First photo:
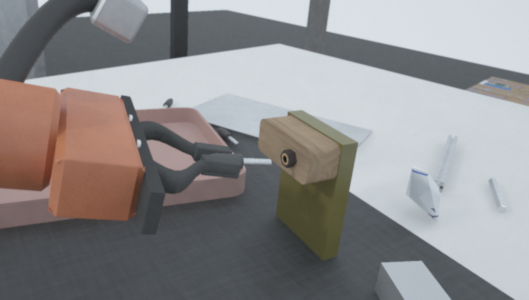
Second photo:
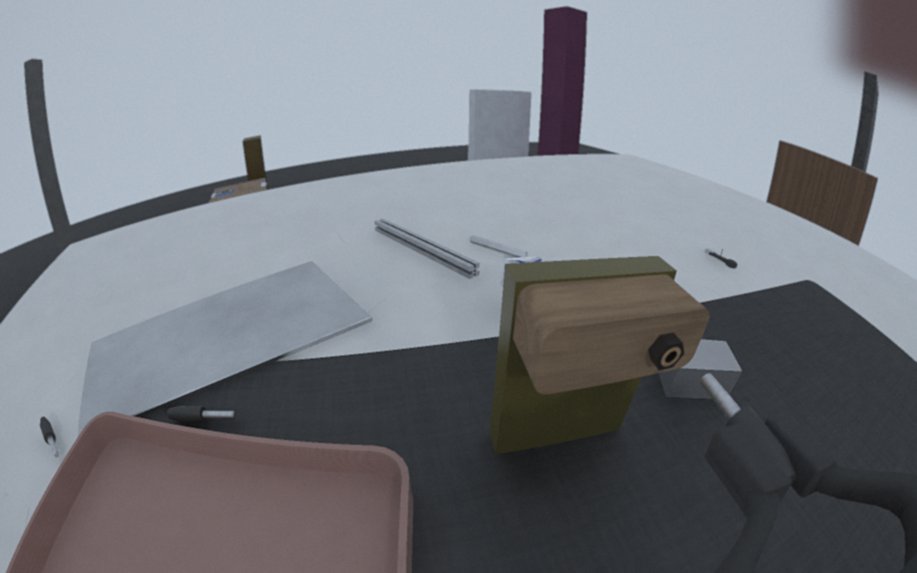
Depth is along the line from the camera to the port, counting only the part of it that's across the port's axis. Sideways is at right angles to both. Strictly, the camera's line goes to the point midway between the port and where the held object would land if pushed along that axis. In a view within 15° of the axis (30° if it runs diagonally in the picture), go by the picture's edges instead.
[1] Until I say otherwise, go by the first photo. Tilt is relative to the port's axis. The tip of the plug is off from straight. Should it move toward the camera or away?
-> away
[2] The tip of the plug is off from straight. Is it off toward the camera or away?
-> toward
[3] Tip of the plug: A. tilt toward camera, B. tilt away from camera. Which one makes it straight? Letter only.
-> B
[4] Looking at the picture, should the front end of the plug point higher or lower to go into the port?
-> higher
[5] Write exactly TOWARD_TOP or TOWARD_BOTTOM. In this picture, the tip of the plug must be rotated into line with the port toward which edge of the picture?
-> TOWARD_TOP
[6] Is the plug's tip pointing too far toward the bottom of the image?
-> Yes
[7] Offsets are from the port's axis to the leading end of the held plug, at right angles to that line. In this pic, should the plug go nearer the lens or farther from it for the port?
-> Farther
